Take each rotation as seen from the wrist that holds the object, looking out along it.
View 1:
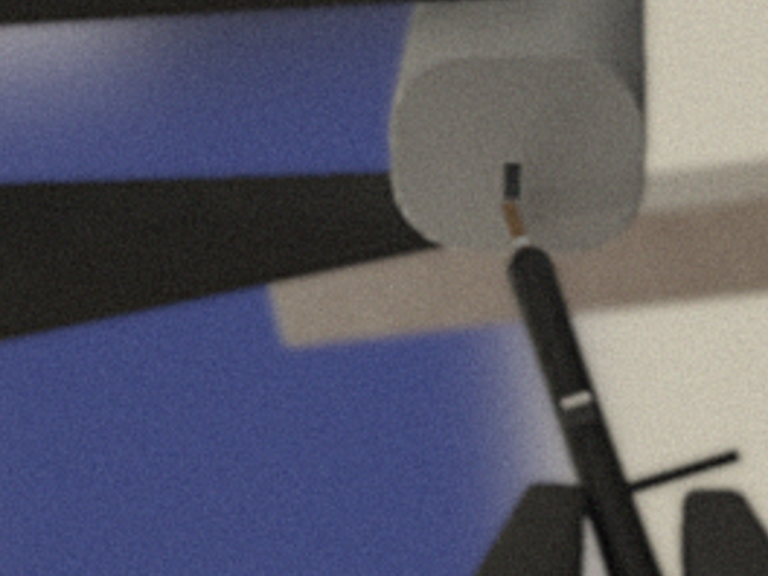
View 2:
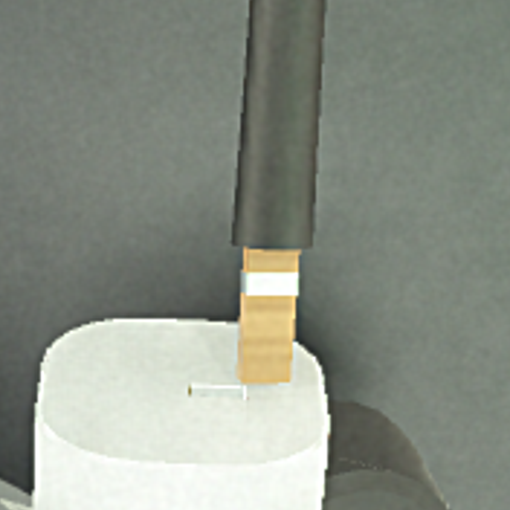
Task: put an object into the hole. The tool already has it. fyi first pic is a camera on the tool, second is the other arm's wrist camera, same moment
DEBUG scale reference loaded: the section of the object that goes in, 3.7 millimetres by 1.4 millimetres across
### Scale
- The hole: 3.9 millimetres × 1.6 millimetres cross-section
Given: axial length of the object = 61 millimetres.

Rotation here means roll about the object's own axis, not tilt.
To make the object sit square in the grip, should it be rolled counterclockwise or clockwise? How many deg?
clockwise, 14°
